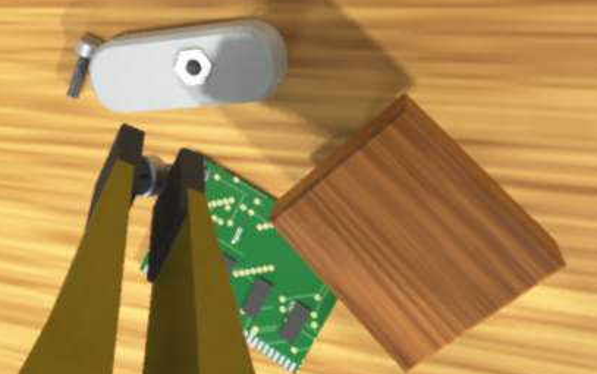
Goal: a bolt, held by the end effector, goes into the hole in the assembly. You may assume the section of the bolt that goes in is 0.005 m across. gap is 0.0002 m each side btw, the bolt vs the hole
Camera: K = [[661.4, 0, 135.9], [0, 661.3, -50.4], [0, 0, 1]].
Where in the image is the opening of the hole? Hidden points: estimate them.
(193, 67)

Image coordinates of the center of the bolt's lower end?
(202, 171)

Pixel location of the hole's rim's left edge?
(185, 66)

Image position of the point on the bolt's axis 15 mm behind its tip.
(162, 174)

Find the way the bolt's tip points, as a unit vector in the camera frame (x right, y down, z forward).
[0.71, 0.18, 0.68]

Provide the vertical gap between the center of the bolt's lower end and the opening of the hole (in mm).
43.7 mm

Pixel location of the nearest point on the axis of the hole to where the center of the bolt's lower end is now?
(144, 105)

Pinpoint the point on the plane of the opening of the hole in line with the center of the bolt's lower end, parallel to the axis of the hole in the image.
(240, 120)

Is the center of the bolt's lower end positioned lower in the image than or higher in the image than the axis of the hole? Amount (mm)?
Lower, 15.6 mm

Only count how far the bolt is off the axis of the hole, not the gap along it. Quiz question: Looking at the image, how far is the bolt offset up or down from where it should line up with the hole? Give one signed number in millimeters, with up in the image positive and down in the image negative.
-15.6 mm

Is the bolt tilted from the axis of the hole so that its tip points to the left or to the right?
Right

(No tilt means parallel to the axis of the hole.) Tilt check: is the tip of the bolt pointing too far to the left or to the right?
right

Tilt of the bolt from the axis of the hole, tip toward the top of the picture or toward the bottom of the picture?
Down
